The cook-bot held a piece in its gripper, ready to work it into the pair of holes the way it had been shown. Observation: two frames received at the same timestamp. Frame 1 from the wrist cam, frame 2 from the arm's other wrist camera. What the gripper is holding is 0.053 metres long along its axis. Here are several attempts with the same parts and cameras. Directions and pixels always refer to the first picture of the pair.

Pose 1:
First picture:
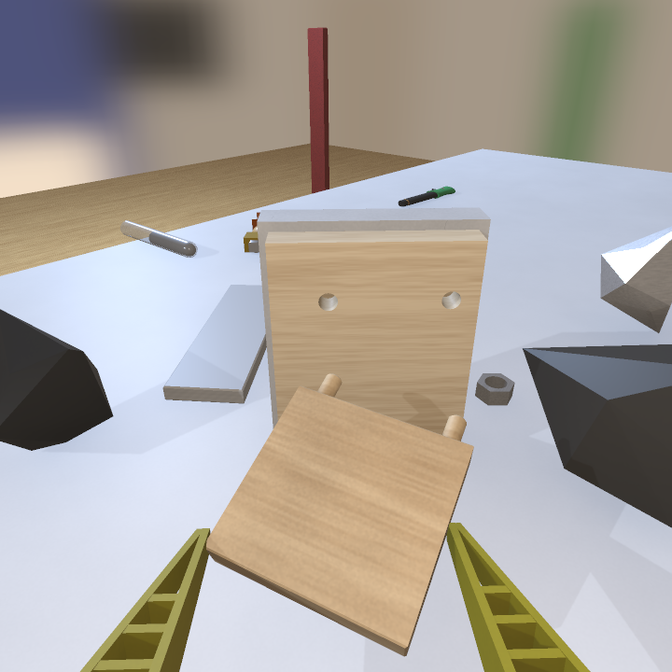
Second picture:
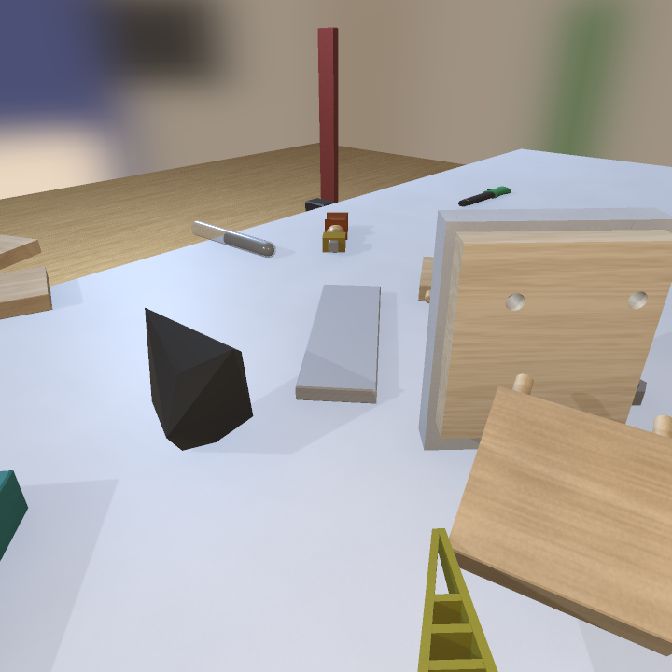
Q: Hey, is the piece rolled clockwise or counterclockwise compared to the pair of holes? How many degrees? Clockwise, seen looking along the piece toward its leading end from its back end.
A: 0.0°
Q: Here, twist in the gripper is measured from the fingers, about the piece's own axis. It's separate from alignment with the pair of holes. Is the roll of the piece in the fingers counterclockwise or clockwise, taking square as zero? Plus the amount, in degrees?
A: Counterclockwise, 5.5°

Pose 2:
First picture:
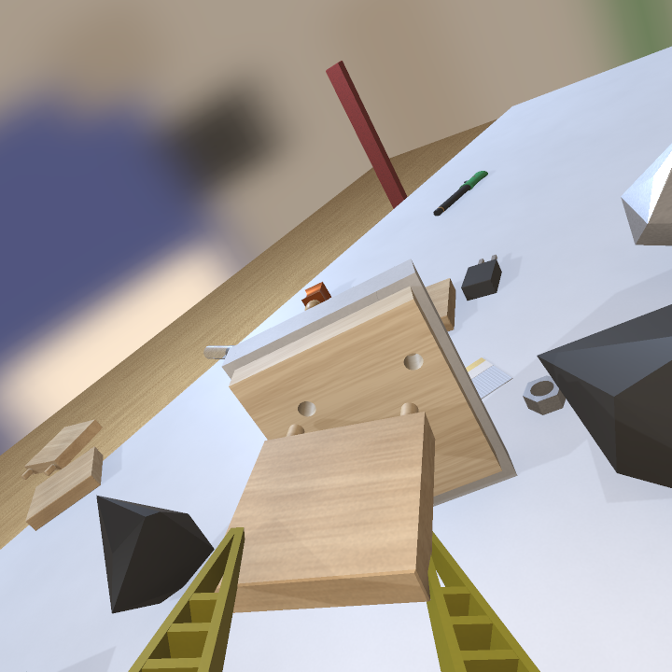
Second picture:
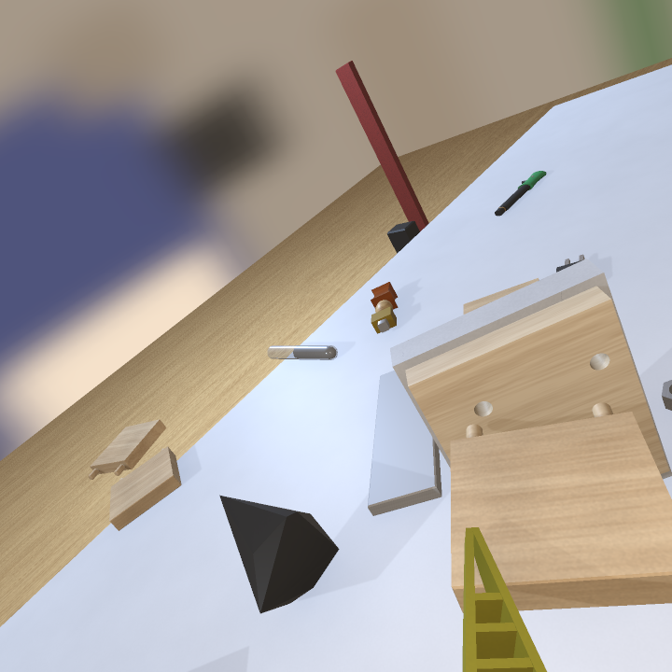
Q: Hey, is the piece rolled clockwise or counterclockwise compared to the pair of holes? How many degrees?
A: Clockwise, 7.5°
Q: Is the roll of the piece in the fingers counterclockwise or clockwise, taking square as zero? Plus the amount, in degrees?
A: Counterclockwise, 21.4°

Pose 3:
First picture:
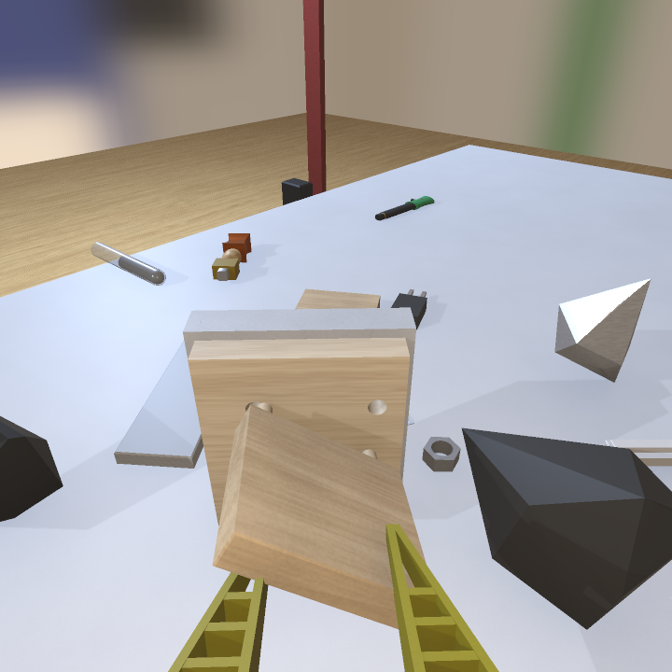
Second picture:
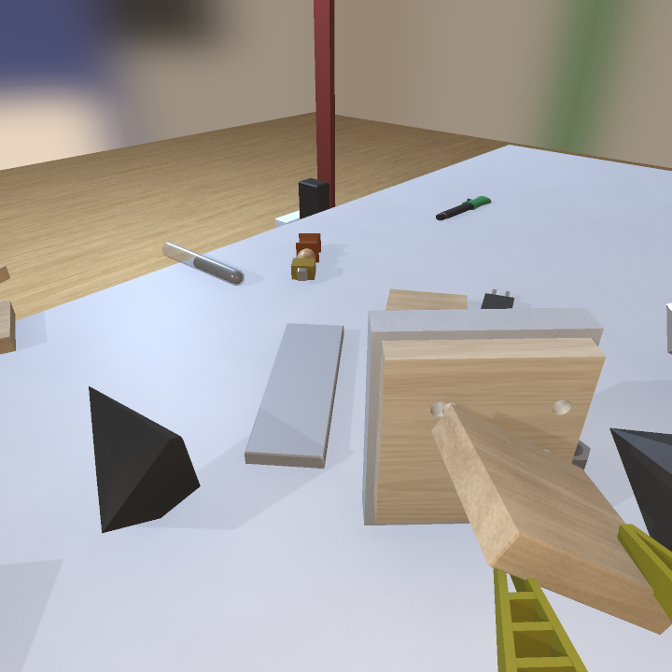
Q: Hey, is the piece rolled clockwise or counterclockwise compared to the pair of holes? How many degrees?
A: Clockwise, 30.8°
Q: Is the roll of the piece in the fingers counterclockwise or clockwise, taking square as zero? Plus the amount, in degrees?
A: Clockwise, 30.5°

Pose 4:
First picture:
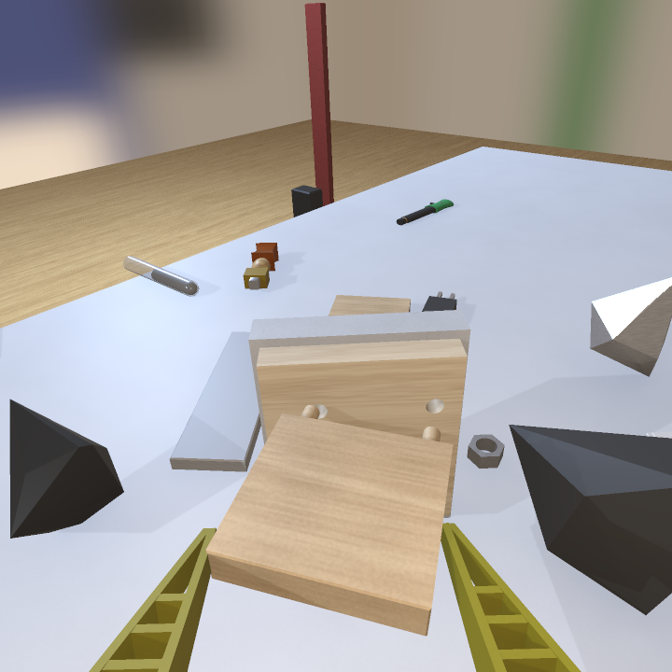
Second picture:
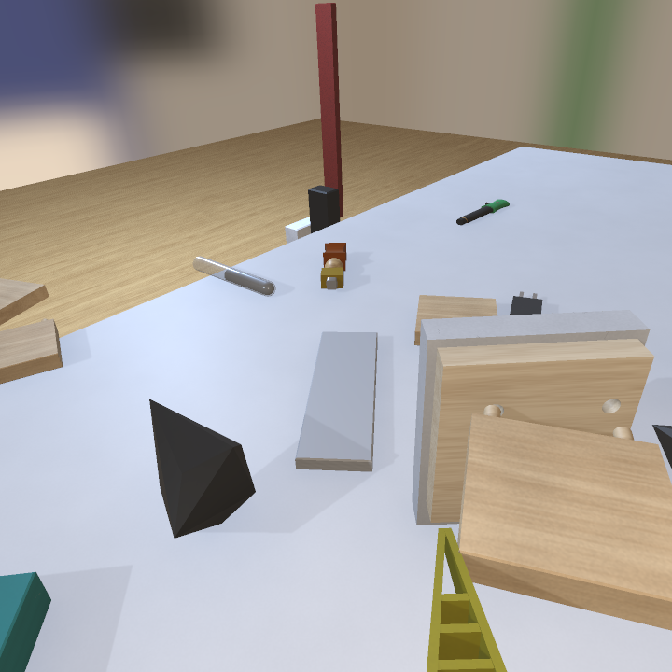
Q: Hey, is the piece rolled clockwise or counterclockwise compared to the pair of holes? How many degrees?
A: Clockwise, 2.1°
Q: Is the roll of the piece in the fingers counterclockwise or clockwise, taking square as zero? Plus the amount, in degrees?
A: Counterclockwise, 0.1°

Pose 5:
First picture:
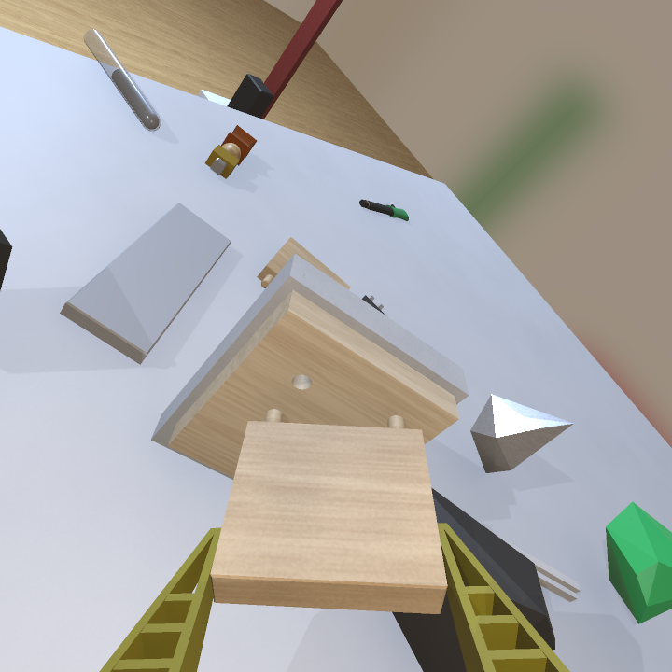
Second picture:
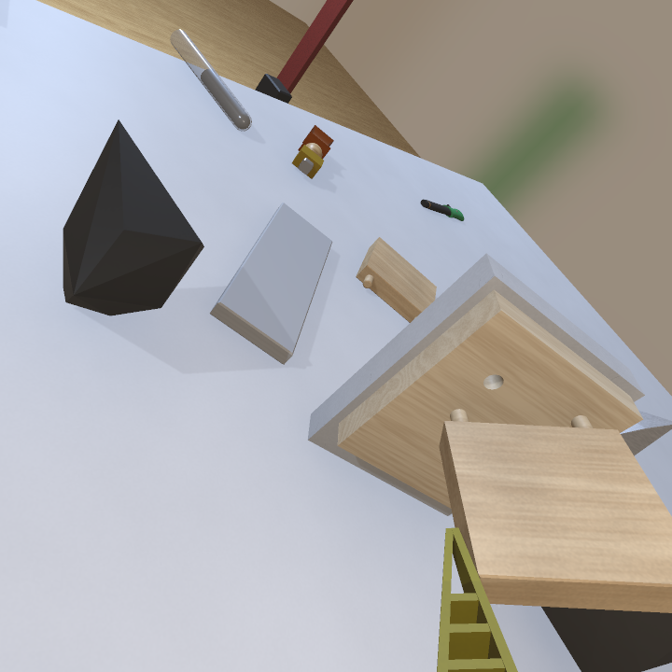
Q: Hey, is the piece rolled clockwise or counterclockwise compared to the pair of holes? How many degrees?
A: Counterclockwise, 35.2°
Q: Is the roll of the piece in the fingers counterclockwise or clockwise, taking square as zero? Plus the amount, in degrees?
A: Clockwise, 2.9°

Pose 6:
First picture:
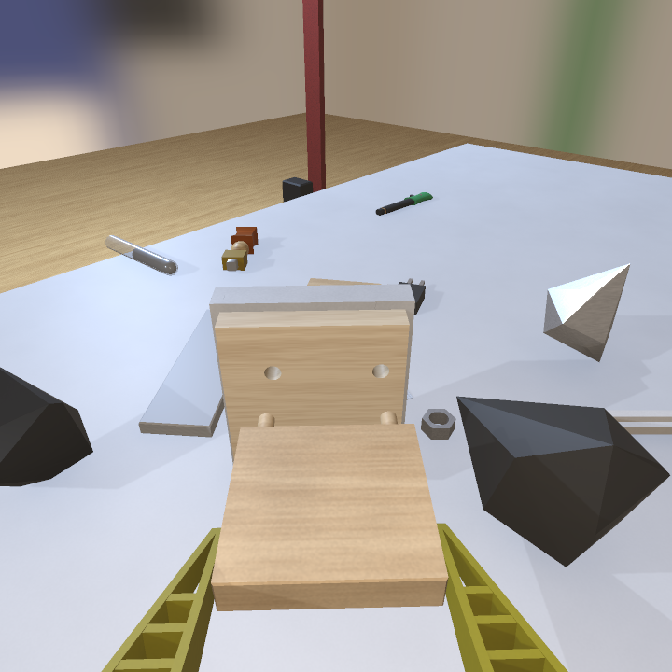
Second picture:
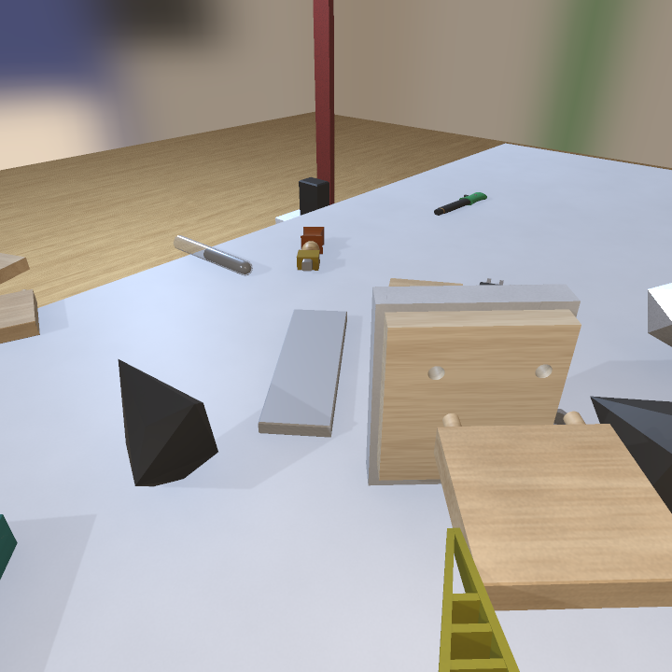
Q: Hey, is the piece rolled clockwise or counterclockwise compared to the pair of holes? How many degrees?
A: 0.0°
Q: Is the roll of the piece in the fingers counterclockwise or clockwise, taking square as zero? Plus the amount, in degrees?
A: 0.0°
